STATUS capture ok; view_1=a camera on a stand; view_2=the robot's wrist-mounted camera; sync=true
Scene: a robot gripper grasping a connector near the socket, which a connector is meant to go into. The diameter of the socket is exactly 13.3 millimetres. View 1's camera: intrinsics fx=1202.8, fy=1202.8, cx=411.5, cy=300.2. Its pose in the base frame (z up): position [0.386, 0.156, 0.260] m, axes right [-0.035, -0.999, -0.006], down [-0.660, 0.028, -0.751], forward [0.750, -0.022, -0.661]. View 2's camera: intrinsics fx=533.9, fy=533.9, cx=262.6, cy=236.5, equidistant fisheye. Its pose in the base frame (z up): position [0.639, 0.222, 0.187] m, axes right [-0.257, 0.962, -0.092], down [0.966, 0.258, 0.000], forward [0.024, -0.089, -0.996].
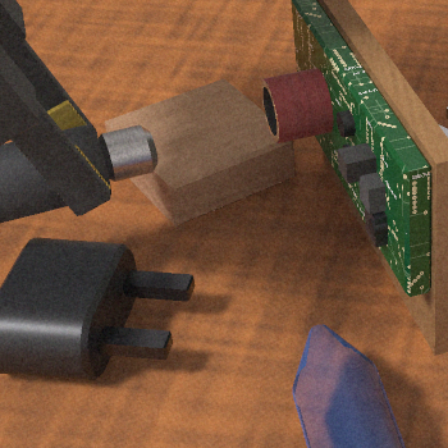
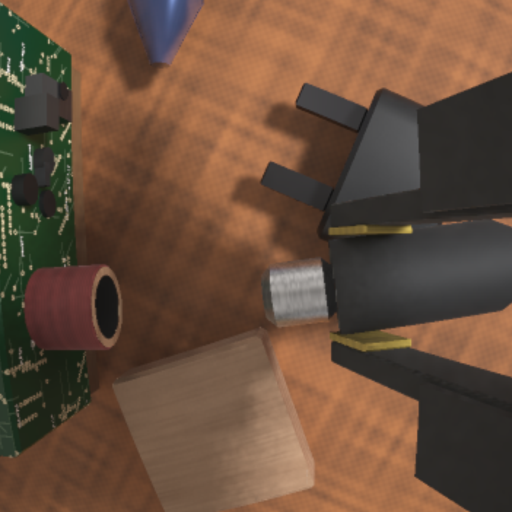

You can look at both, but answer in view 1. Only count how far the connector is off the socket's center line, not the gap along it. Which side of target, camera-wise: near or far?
Far.

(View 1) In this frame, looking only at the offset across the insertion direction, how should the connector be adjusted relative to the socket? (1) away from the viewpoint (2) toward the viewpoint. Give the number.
2

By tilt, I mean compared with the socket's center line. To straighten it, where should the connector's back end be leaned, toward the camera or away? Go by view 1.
It should be leaned away from the camera.

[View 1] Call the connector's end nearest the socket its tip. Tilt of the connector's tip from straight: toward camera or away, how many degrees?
Away, 3.2°

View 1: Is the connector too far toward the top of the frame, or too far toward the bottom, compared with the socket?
Too far toward the bottom

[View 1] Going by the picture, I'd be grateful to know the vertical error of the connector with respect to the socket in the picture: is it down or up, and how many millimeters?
Down, 3 mm
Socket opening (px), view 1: (270, 111)
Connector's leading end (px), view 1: (153, 147)
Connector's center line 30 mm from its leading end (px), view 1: (38, 174)
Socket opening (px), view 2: (107, 306)
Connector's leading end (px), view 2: (264, 296)
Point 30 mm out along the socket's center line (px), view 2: (251, 300)
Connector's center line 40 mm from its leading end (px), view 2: (460, 270)
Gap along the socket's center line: 32 mm
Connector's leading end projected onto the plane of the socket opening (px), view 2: (113, 304)
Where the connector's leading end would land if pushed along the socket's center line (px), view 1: (271, 122)

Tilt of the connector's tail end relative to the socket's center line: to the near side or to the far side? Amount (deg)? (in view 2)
Near side, 0.6°
